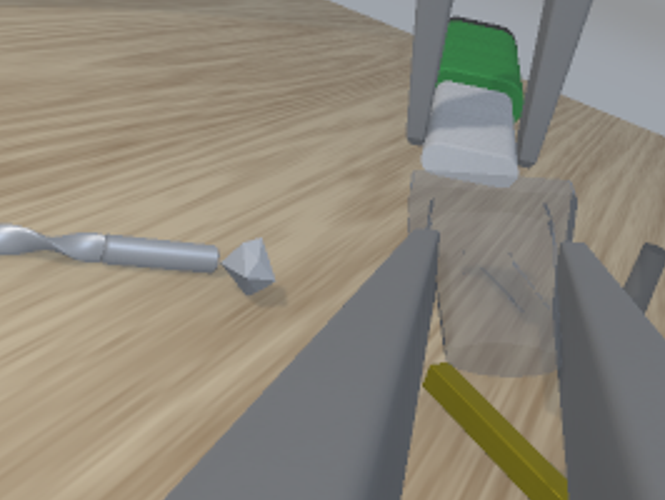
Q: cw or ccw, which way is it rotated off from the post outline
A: ccw

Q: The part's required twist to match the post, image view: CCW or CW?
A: CW

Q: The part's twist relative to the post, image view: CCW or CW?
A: CCW

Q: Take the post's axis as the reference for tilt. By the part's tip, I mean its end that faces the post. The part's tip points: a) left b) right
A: a

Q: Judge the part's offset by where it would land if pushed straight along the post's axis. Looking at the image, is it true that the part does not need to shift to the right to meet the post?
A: Yes

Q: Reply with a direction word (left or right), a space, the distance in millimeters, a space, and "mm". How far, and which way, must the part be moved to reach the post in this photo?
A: left 4.4 mm
